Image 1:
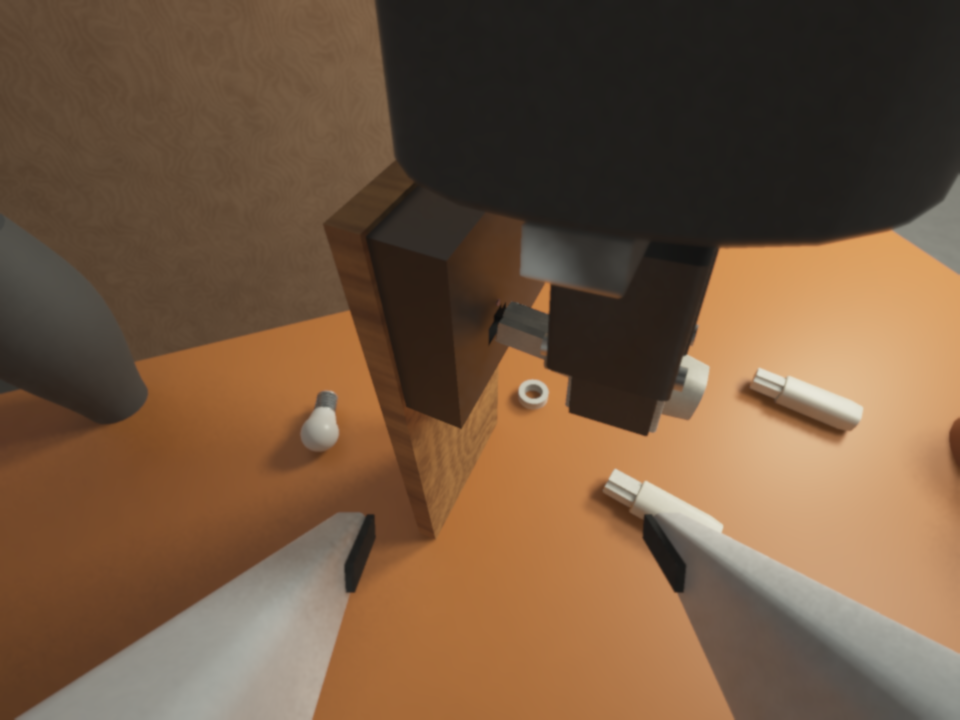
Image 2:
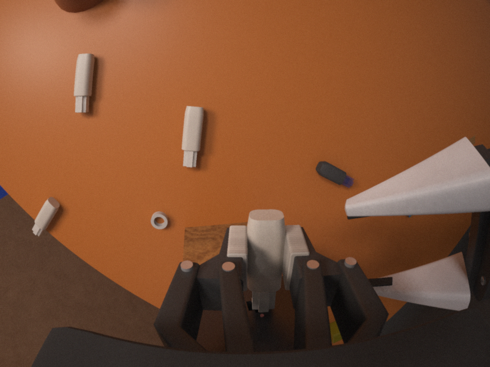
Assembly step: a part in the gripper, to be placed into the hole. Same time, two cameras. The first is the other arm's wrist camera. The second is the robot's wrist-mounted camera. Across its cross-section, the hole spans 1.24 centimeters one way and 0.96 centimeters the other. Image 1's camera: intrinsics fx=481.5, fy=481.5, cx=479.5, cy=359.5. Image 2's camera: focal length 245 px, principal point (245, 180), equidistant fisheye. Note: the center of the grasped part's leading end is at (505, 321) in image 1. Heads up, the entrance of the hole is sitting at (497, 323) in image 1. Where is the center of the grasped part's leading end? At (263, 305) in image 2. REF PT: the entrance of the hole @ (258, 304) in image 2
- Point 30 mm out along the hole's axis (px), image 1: (596, 356)
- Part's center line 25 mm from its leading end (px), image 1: (589, 352)
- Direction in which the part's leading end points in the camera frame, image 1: [-0.90, -0.36, 0.26]
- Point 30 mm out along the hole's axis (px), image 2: (259, 263)
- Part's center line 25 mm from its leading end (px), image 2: (264, 269)
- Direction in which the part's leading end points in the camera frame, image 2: [0.01, 0.96, 0.27]
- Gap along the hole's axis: 3.1 mm
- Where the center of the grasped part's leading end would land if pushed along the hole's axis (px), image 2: (262, 308)
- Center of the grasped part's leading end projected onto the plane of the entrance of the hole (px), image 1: (495, 318)
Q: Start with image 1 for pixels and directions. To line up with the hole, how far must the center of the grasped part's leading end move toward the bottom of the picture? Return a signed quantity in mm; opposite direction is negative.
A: +1.4
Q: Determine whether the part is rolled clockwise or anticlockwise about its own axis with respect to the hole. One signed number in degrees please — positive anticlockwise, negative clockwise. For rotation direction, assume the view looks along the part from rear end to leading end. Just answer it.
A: -11
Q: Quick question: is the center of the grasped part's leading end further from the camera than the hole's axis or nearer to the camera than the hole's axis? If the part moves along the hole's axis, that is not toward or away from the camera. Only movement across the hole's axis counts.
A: Nearer
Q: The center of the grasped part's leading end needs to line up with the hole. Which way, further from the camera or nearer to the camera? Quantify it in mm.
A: 3.9 mm further
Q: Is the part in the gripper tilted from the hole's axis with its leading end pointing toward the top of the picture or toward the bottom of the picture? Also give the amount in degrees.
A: 2° up
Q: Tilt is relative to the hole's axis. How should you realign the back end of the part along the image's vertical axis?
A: Tilt it up
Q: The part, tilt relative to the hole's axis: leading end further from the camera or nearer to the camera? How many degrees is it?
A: 1° nearer
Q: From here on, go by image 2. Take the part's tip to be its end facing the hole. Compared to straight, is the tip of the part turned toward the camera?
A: Yes
